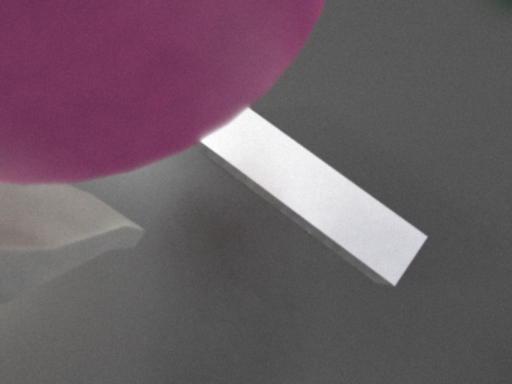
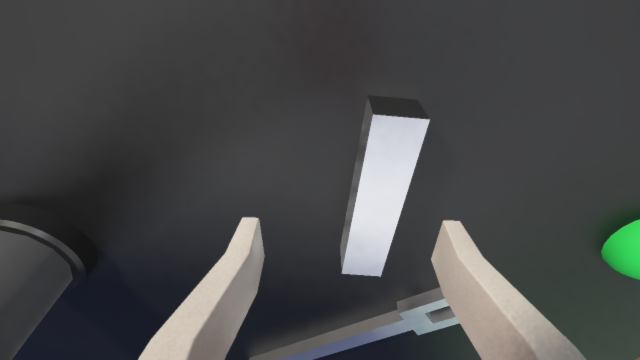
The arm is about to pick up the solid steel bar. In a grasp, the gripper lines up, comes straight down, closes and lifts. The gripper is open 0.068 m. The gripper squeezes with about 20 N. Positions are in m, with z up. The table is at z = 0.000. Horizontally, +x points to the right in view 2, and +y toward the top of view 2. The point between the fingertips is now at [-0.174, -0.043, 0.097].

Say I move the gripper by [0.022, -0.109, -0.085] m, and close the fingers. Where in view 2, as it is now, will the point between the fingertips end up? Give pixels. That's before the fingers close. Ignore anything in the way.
[362, 256]

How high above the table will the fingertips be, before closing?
0.011 m

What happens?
It swings in the fingers, since they grip too far from its center of mass.

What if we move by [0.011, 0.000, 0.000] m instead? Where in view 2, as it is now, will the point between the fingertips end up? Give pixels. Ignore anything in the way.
[378, 240]

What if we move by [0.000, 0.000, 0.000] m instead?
[350, 239]

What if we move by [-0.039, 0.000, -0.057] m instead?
[270, 160]

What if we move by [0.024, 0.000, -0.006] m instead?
[406, 230]

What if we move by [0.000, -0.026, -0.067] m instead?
[340, 187]

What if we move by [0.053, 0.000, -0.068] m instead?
[436, 151]

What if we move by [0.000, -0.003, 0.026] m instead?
[352, 303]

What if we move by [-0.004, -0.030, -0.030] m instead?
[334, 237]
